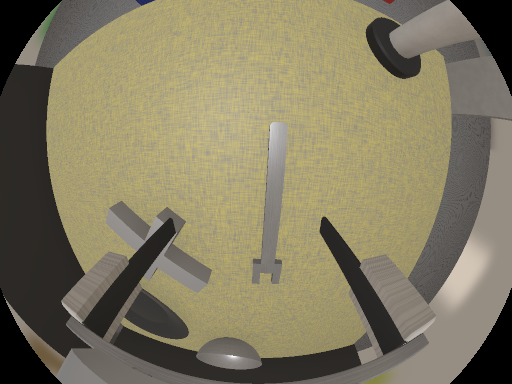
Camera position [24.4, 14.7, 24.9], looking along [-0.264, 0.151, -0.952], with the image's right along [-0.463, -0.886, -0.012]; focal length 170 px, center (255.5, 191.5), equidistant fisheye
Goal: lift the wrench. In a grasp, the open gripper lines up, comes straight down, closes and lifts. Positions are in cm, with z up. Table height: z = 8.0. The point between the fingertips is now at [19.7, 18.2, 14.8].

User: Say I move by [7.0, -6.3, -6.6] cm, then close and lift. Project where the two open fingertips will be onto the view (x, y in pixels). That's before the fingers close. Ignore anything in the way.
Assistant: [219, 107] and [325, 108]

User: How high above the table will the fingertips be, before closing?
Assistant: 0.2 cm

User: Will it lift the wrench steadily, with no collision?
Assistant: No

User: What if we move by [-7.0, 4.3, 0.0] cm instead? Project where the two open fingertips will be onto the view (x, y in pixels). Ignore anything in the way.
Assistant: [190, 294] and [297, 297]

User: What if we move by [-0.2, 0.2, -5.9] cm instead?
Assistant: [198, 201] and [299, 199]

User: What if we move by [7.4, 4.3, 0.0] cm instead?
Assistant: [101, 170] and [212, 159]

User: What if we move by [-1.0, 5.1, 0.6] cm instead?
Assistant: [142, 256] and [262, 266]
